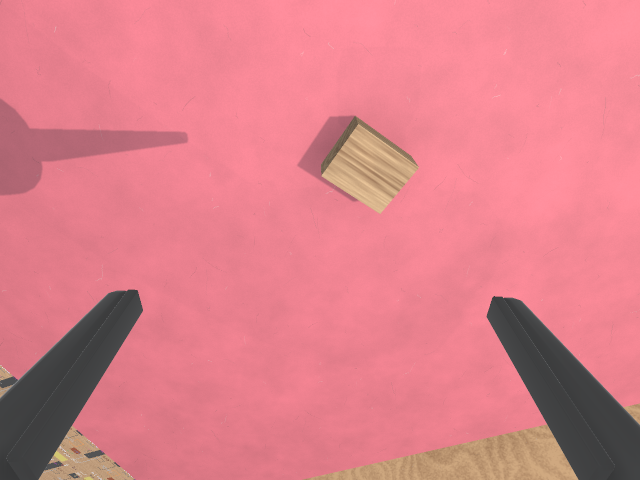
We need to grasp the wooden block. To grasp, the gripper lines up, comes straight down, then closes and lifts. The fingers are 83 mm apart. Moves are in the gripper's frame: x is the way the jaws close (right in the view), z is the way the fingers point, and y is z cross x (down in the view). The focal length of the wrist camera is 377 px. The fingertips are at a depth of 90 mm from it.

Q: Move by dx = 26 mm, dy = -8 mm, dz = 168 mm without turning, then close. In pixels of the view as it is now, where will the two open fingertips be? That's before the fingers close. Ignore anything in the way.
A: (294, 117) and (429, 120)

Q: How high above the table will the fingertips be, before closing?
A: 12 mm

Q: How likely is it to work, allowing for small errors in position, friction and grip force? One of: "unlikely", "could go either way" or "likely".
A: unlikely
